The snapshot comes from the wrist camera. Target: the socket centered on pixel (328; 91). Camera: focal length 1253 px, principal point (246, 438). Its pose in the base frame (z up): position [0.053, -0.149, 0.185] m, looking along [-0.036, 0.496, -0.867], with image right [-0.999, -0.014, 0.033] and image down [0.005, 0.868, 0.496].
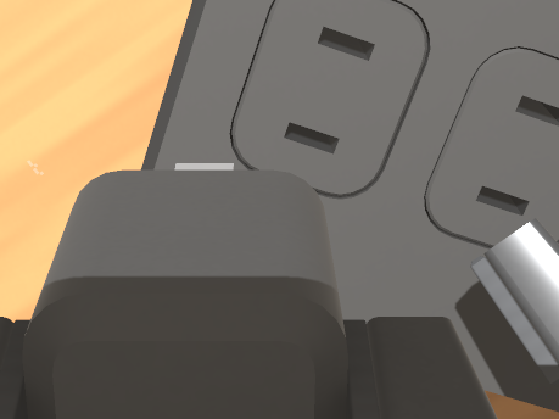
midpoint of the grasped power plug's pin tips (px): (205, 224)
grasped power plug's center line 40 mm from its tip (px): (192, 384)
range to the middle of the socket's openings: 16.8 cm
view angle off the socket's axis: 15 degrees
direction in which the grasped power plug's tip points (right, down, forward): [0.00, -0.49, 0.87]
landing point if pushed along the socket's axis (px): (204, 151)
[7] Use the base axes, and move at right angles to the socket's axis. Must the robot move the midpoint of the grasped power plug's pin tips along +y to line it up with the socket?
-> no
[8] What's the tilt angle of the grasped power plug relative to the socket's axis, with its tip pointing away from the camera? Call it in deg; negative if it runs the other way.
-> +1
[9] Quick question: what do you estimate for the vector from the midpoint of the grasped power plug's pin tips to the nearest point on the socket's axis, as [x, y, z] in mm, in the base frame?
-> [-15.9, -7.8, 0.0]
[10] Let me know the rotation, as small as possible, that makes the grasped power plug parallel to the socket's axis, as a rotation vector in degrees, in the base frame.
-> [-1, -2, 0]
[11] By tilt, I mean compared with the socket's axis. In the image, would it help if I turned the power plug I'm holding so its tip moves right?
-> No
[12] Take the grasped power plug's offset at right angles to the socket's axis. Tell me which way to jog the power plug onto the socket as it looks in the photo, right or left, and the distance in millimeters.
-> Right, 17 millimeters
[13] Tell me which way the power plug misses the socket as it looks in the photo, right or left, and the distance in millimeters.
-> Left, 17 millimeters
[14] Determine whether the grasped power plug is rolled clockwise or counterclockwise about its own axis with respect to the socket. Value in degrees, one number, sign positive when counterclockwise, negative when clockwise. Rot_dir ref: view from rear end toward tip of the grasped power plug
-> +19
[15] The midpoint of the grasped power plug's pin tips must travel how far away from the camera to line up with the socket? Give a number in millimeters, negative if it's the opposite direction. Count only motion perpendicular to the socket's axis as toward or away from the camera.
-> -5
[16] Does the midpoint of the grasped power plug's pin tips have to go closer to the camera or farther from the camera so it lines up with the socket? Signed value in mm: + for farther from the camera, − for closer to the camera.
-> -5
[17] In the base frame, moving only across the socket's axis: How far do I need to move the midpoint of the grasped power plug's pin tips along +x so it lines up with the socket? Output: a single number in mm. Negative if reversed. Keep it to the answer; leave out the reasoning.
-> -16
